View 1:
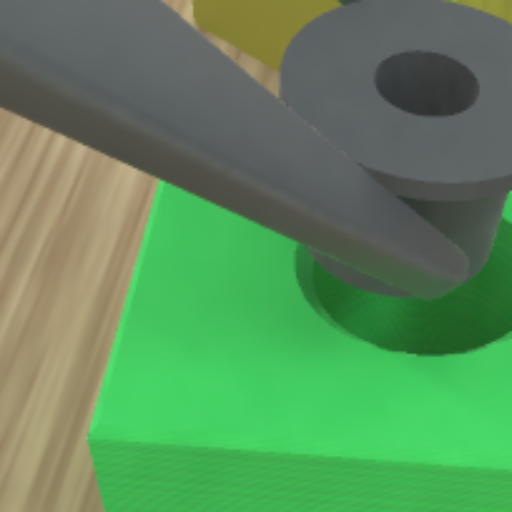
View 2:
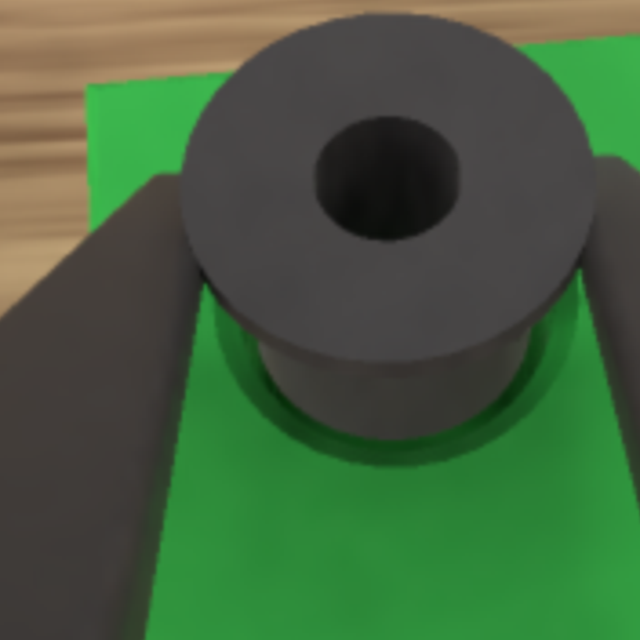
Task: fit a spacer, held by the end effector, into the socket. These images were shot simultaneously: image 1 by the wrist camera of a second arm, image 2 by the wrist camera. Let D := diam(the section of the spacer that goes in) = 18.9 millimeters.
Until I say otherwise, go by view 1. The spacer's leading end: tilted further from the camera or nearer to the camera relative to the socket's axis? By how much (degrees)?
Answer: 1 deg further
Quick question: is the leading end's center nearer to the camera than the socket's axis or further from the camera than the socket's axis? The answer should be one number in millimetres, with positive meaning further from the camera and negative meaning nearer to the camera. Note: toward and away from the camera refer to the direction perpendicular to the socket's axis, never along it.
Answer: 0.5
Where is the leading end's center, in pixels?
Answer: (394, 225)
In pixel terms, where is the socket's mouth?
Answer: (426, 258)
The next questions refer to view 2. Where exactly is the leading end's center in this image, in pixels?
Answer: (393, 314)
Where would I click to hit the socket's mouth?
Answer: (395, 290)
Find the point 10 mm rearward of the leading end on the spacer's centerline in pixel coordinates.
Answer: (390, 237)
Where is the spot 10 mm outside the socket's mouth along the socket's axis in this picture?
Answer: (392, 234)
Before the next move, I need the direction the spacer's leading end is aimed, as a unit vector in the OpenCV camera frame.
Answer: [0.02, 0.54, 0.84]
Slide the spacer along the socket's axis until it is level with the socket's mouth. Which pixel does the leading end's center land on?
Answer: (394, 333)
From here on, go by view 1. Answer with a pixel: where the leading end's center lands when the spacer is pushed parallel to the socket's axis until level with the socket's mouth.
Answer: (393, 254)
